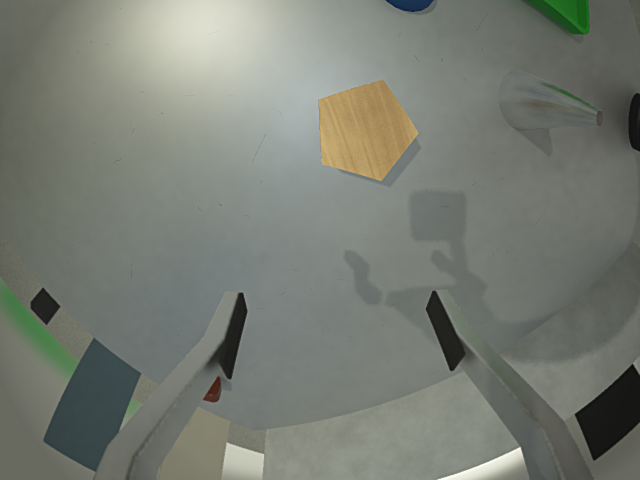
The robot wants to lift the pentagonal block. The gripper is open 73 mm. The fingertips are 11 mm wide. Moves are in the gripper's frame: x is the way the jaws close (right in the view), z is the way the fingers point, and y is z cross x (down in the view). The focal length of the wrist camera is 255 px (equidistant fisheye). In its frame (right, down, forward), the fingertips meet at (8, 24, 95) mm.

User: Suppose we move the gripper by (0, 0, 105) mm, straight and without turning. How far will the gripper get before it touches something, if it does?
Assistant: All the way
